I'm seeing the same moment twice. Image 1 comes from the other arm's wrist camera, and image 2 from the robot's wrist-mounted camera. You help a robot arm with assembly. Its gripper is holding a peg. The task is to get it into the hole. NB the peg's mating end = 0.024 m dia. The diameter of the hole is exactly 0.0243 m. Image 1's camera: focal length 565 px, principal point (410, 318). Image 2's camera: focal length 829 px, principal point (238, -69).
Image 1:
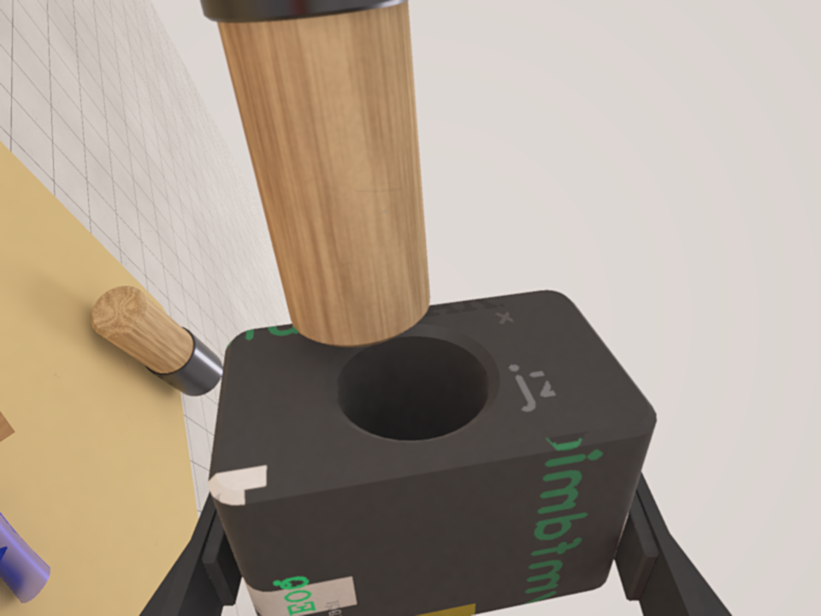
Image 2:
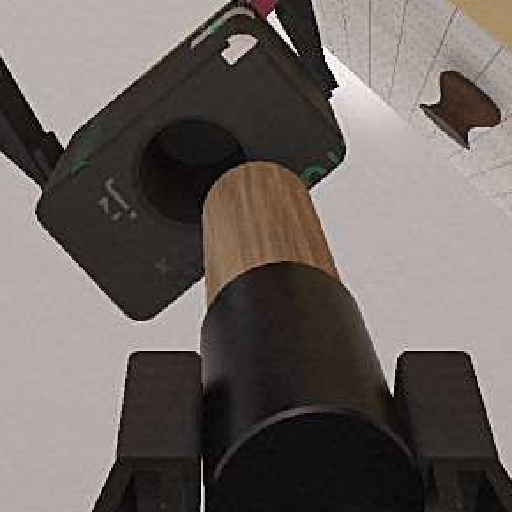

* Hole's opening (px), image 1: (412, 375)
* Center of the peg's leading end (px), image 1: (361, 312)
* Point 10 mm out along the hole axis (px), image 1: (409, 324)
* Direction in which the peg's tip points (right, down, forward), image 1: [0.08, 0.82, 0.57]
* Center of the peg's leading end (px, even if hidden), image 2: (257, 211)
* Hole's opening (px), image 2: (193, 174)
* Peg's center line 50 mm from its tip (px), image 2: (284, 351)
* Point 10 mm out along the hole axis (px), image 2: (191, 194)
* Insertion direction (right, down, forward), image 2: [-0.01, -0.11, 0.99]
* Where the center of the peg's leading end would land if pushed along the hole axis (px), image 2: (257, 204)
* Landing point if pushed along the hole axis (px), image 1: (363, 327)
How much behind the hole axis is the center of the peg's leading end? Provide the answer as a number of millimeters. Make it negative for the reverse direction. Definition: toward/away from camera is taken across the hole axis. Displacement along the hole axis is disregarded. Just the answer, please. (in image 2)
7
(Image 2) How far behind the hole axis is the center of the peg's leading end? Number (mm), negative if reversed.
7
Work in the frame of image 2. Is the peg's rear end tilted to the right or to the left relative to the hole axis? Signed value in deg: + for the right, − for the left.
3
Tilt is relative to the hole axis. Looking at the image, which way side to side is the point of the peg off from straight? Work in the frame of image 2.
Left
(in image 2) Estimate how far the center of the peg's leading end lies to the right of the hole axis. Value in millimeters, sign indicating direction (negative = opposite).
14
